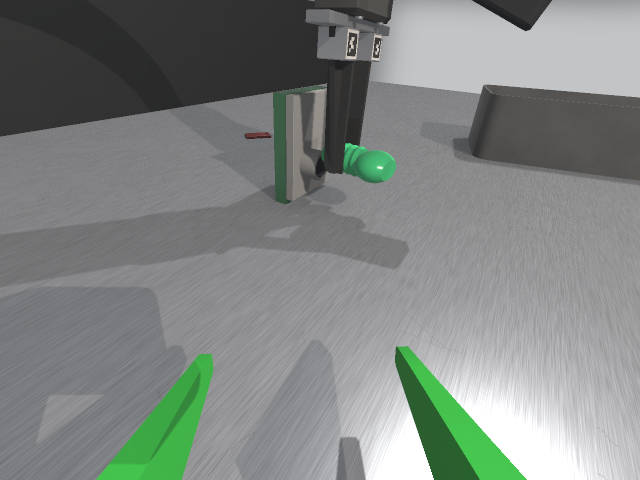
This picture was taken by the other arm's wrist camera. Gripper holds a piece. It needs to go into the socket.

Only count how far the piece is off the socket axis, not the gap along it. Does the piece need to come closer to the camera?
No.
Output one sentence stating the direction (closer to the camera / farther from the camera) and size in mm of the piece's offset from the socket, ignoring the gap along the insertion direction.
The piece is 3.4 mm closer to the camera.
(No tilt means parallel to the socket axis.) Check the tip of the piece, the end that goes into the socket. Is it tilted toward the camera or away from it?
Away from it
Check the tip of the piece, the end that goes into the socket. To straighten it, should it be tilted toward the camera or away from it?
Toward the camera
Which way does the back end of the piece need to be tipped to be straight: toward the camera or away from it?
The back end needs to be tipped away from the camera.
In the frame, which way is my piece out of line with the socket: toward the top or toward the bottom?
top
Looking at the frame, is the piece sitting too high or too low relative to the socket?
Too high
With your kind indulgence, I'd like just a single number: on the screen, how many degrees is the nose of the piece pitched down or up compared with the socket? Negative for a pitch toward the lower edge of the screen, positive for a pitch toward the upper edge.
+3°
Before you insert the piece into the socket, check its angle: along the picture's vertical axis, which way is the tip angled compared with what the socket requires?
Up
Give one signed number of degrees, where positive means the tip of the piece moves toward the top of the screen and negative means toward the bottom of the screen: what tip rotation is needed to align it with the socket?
-3
